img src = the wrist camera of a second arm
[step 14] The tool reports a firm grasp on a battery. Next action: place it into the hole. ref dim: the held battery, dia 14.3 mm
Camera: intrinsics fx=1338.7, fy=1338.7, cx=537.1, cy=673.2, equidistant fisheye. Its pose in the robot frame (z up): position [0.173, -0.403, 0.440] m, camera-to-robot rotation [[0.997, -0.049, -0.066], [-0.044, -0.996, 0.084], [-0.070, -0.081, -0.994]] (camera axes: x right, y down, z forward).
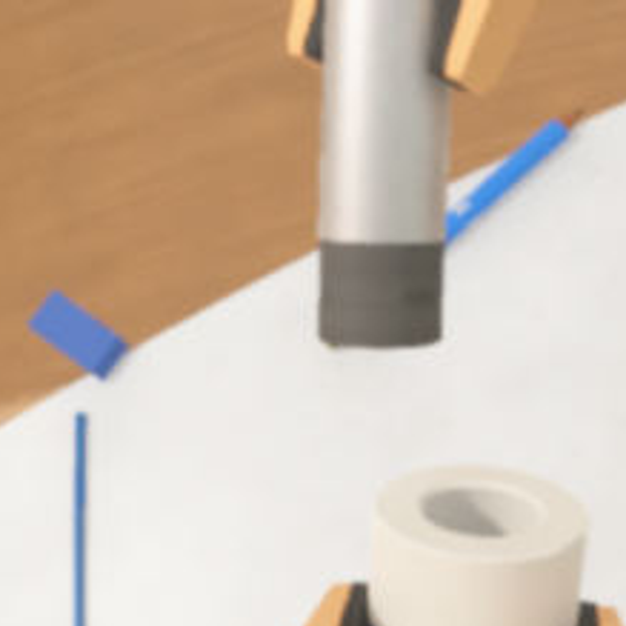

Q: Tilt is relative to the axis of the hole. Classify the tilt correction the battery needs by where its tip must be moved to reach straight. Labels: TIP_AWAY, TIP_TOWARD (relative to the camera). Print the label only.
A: TIP_AWAY
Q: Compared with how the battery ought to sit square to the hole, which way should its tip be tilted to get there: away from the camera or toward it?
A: Away from the camera
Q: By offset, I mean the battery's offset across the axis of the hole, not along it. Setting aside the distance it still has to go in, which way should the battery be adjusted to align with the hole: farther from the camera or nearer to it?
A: Farther
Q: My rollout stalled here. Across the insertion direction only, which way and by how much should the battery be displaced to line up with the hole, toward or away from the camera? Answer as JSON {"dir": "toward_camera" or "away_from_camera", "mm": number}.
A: {"dir": "away_from_camera", "mm": 8.2}
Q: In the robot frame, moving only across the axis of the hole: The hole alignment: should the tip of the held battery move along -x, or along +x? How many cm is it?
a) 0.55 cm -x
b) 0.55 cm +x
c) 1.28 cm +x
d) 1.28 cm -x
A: c
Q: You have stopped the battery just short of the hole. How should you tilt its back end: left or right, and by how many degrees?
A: Right, 2°
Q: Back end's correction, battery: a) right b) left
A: a
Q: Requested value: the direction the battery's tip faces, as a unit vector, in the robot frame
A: [-0.12, -0.89, -0.44]
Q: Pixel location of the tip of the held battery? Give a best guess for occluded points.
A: (379, 341)
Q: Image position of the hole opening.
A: (481, 507)
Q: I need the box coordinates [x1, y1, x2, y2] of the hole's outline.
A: [422, 483, 540, 534]
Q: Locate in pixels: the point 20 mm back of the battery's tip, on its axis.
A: (384, 168)
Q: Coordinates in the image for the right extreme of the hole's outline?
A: (540, 511)
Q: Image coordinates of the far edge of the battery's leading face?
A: (383, 333)
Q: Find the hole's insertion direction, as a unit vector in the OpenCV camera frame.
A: [-0.10, 0.84, 0.53]
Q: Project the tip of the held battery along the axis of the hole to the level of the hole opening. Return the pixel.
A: (370, 529)
